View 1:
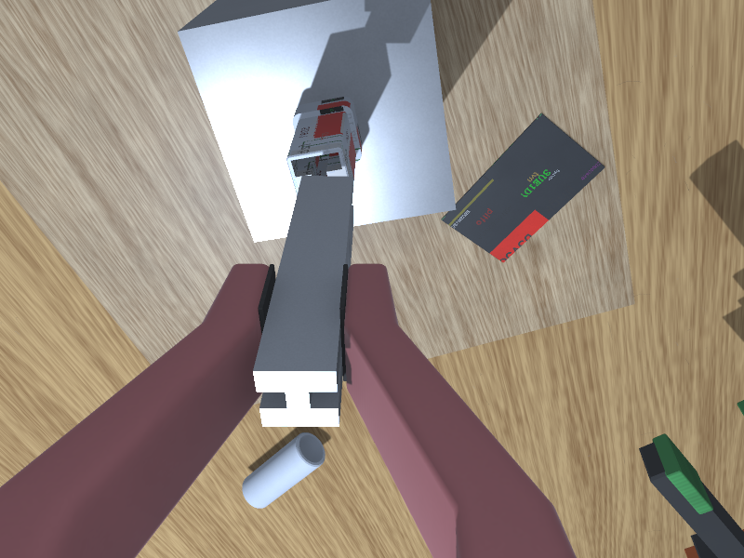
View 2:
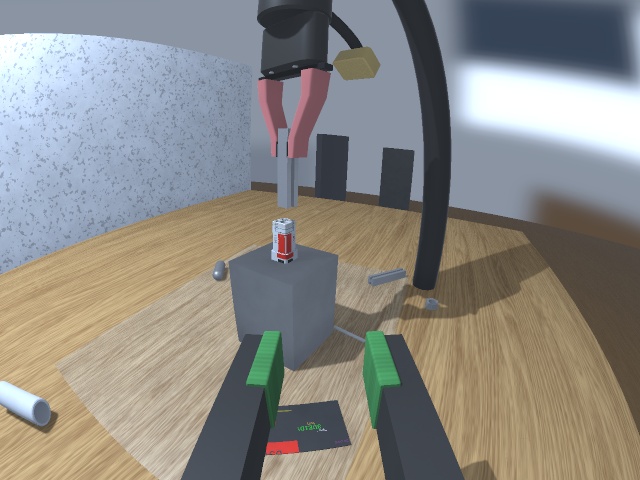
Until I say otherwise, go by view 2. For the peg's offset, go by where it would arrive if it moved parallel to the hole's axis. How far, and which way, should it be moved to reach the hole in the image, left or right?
3.4 mm left

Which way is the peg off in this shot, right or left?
It's off to the right.

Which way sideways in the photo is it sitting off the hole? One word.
right

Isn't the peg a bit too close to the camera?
Yes

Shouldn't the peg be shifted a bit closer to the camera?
No

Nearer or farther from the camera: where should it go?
farther
